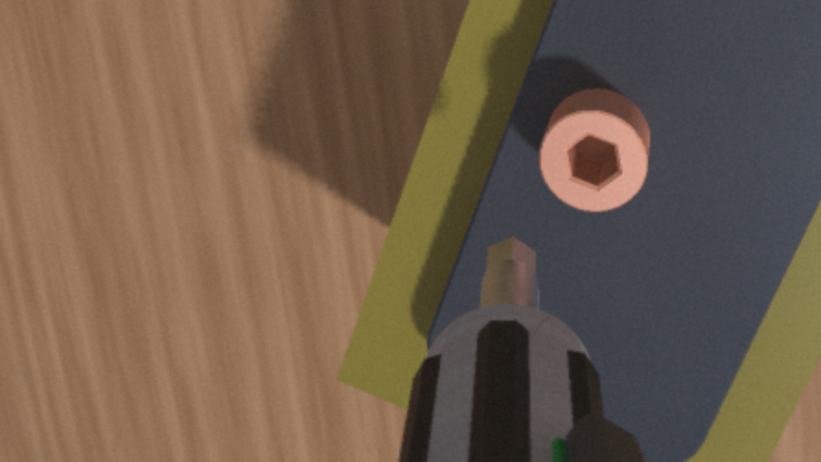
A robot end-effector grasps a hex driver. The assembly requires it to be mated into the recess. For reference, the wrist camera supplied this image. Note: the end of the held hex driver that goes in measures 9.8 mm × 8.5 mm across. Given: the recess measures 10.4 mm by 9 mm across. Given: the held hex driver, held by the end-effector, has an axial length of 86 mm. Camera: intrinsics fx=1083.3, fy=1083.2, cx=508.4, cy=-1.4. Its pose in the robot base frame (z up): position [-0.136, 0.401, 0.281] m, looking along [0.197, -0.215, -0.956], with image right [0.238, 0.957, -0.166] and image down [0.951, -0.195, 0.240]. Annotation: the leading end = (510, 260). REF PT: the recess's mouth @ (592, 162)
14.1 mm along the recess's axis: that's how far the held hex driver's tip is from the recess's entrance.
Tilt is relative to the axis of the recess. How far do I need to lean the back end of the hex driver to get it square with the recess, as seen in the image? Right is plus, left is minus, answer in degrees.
-8.1°
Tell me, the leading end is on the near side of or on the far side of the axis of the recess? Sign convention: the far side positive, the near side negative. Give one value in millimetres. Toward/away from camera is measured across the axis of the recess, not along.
17.0
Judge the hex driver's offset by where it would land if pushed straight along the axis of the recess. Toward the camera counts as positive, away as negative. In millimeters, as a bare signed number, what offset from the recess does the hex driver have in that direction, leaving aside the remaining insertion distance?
-17.0
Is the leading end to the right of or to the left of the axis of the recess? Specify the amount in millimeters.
9.2 mm left
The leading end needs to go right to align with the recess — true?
yes
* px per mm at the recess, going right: 5.4
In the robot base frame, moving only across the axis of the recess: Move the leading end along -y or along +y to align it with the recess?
+y
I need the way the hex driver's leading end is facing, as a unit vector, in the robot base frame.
[0.00, -0.16, -0.99]
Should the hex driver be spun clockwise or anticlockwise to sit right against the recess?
anticlockwise
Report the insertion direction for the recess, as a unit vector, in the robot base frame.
[0.00, 0.00, -1.00]
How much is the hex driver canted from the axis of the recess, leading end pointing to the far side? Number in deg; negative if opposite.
4.3
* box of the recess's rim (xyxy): [567, 137, 617, 186]
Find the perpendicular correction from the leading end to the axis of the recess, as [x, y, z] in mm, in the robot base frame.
[-10.5, 16.2, 0.0]
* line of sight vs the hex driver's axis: 25.6 deg
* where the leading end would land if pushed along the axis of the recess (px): (522, 225)
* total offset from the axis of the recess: 19.3 mm
